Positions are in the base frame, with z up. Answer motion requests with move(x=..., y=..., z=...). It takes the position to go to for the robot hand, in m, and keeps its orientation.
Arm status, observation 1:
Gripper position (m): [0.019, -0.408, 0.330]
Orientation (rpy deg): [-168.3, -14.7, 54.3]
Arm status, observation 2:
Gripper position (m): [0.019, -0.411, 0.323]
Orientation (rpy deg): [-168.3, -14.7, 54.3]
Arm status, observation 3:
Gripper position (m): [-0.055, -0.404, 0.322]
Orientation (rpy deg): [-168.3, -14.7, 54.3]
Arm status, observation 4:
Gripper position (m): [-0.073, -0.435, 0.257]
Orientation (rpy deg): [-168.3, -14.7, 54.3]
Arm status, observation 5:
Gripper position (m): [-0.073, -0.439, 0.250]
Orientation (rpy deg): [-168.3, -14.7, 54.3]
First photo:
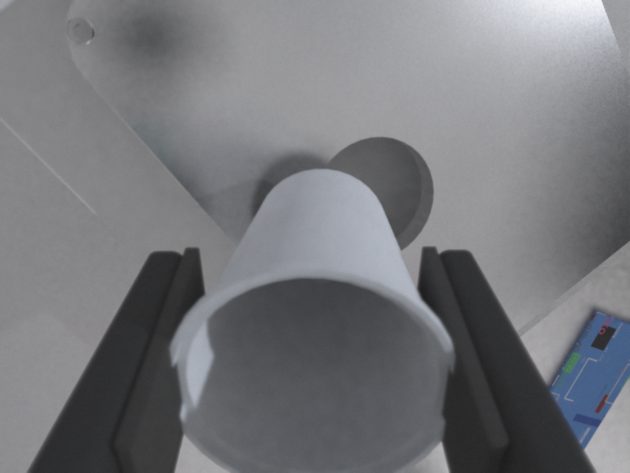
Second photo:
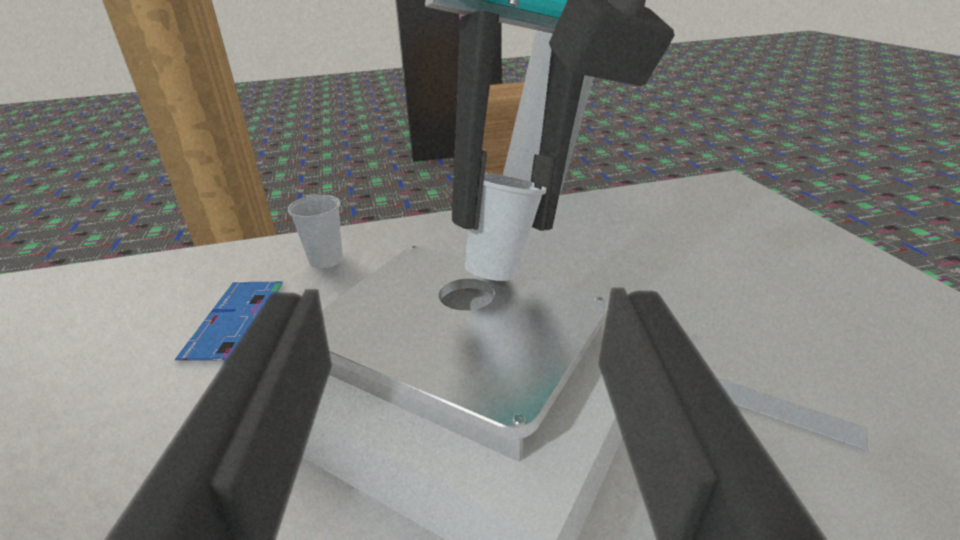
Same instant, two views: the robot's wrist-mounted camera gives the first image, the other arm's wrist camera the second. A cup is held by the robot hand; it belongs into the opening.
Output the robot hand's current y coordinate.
-0.439
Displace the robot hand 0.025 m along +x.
move(x=-0.048, y=-0.439, z=0.250)
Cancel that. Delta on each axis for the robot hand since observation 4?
[0.000, -0.004, -0.007]
